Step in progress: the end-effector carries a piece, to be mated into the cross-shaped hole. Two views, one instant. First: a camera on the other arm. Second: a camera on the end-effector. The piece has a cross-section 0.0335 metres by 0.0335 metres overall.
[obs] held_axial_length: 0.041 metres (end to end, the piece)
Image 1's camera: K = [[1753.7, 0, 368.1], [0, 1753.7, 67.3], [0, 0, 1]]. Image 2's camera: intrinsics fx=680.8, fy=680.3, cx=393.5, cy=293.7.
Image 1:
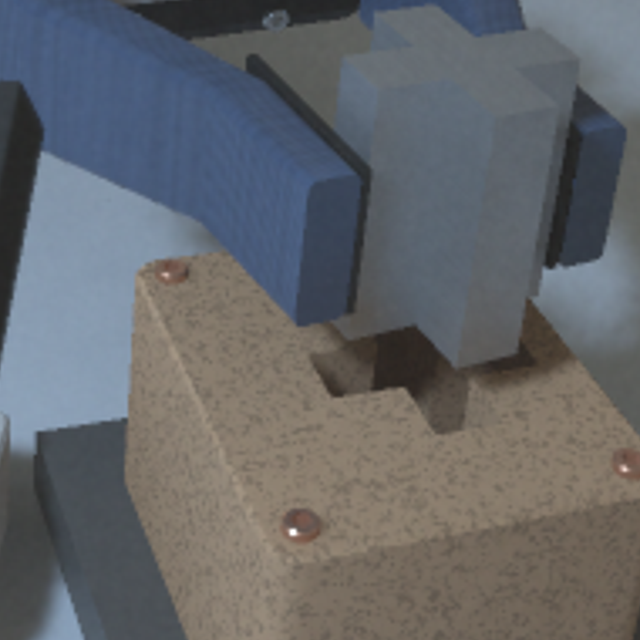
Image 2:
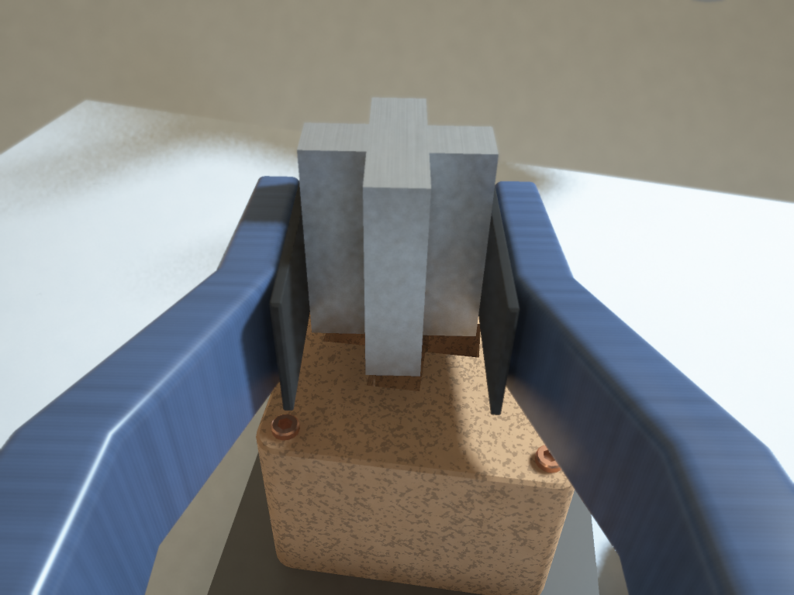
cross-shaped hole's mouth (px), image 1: (423, 360)
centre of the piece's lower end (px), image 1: (428, 299)
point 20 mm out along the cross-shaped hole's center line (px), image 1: (440, 248)
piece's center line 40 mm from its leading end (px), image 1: (462, 64)
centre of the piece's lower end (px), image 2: (394, 317)
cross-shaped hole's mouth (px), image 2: (403, 332)
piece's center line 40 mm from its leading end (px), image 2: (397, 143)
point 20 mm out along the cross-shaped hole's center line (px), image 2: (405, 259)
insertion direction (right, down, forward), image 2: [-0.02, 0.77, 0.63]
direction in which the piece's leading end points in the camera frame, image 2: [-0.02, 0.77, 0.63]
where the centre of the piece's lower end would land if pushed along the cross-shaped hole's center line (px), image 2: (393, 345)
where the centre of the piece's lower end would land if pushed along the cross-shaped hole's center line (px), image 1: (422, 342)
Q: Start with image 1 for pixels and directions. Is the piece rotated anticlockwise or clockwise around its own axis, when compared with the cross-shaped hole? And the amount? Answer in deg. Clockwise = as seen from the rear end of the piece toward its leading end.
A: anticlockwise, 7°
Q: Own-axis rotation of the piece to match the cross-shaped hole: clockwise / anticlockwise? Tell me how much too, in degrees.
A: clockwise, 7°
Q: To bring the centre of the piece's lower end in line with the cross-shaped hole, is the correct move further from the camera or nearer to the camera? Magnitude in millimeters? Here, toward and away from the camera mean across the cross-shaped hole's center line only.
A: nearer, 5 mm
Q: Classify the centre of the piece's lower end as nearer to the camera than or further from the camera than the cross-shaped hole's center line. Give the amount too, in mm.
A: further, 5 mm
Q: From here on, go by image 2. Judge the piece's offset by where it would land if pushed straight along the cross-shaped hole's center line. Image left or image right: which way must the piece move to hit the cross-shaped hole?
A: Image right
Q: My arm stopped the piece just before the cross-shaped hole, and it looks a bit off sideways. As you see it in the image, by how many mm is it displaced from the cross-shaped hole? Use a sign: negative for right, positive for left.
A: +2 mm
